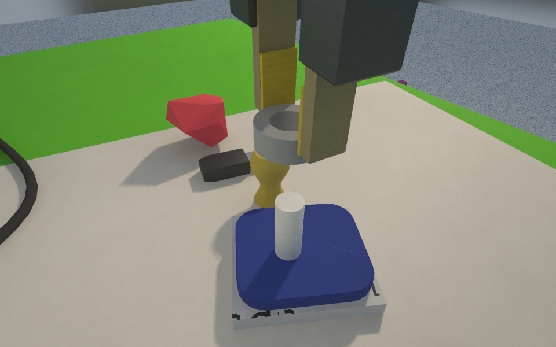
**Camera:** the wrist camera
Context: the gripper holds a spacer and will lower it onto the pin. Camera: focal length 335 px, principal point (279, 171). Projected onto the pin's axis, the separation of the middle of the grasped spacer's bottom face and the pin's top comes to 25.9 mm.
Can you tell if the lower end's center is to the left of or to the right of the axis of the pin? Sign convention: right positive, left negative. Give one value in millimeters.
-1

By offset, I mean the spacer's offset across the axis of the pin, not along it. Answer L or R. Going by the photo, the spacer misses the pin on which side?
L

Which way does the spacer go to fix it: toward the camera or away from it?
Toward the camera, 1 mm.

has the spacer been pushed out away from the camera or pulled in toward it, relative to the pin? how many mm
pushed out away from the camera, 1 mm

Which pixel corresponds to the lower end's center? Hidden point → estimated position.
(288, 144)

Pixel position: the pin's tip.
(289, 201)

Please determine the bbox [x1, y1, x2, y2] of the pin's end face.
[275, 191, 304, 212]

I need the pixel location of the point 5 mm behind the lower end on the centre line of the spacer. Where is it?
(289, 132)

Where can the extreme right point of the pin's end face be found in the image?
(304, 202)

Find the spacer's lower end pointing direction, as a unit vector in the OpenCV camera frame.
[-0.03, 0.79, 0.62]

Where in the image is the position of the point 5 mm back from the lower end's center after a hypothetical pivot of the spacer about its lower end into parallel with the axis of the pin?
(288, 132)

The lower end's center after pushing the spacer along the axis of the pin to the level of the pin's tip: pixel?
(286, 199)
